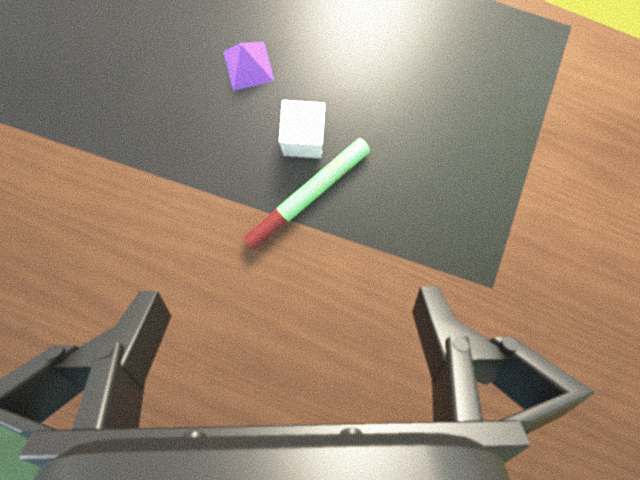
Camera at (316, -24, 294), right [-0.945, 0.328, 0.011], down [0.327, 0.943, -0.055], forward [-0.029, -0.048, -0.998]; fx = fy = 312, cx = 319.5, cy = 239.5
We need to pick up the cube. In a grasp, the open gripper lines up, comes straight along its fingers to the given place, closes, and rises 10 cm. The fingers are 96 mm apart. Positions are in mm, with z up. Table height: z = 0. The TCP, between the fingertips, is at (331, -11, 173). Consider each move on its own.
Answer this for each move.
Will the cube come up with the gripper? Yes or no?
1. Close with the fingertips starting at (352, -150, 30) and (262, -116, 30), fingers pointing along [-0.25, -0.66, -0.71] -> Yes
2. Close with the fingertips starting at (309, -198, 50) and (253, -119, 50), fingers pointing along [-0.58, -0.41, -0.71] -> No
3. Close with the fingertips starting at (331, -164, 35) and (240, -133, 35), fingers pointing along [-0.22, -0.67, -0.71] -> Yes
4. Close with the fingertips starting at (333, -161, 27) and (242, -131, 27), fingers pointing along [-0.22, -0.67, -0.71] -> Yes
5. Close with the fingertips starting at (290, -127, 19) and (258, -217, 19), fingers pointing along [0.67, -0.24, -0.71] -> No
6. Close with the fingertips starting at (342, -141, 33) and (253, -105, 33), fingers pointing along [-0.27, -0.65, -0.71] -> Yes
